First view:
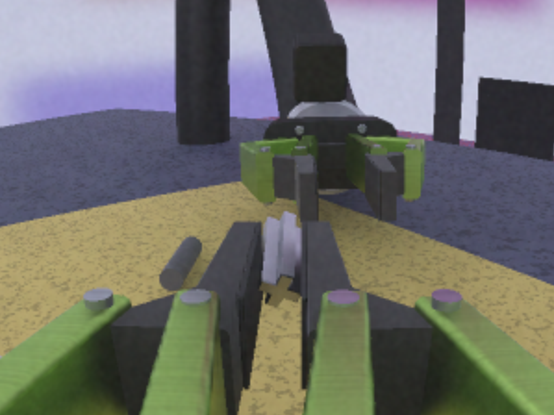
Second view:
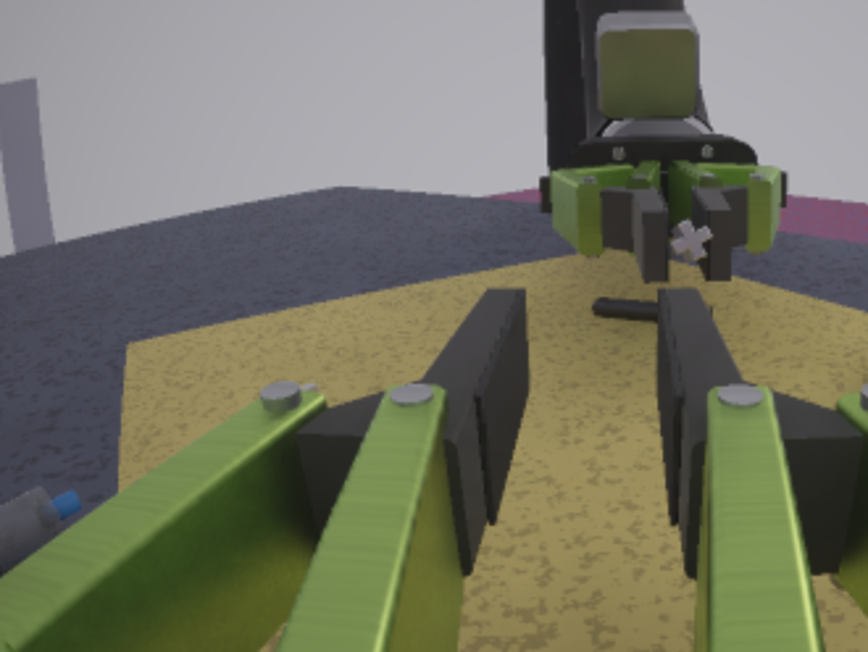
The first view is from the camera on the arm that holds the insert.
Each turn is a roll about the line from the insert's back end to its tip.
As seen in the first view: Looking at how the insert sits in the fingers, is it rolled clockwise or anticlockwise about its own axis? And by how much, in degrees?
clockwise, 24.0 degrees
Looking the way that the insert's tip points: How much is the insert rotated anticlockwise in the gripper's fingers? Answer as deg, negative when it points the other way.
-24.0
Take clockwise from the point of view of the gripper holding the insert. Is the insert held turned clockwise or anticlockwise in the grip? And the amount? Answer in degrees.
clockwise, 24.0 degrees
